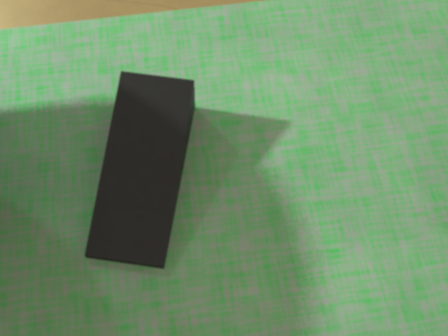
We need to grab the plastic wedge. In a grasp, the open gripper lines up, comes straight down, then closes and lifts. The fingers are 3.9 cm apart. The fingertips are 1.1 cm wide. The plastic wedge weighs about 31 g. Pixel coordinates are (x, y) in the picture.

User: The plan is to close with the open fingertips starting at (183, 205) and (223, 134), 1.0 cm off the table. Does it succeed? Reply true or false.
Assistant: false
